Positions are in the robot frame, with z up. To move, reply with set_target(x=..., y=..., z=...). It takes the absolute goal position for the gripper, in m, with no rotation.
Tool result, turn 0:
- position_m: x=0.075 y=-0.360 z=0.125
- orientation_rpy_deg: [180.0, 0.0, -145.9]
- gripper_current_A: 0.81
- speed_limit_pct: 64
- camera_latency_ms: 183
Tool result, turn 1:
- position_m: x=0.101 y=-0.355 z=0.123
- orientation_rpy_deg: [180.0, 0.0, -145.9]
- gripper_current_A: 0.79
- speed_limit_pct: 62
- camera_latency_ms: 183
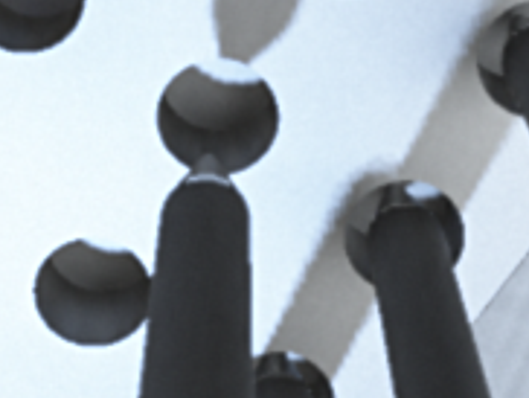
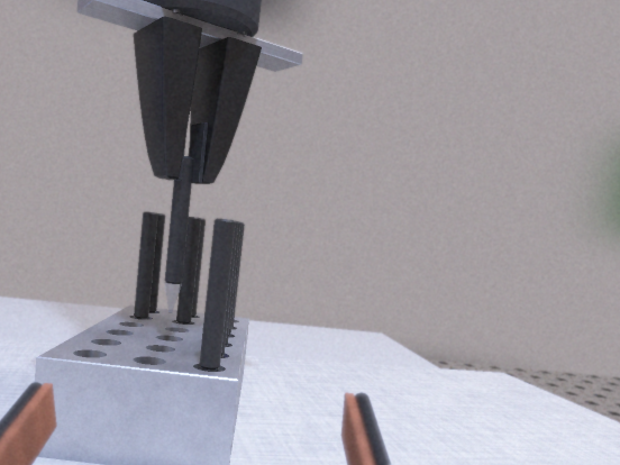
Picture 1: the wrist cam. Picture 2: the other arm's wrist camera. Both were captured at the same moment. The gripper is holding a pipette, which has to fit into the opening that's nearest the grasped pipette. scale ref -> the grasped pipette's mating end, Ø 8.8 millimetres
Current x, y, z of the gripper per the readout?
x=0.101 y=-0.355 z=0.123

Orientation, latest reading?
[180.0, 0.0, -145.9]

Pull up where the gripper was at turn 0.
x=0.075 y=-0.360 z=0.125

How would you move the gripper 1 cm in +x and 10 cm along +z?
set_target(x=0.111, y=-0.355, z=0.223)
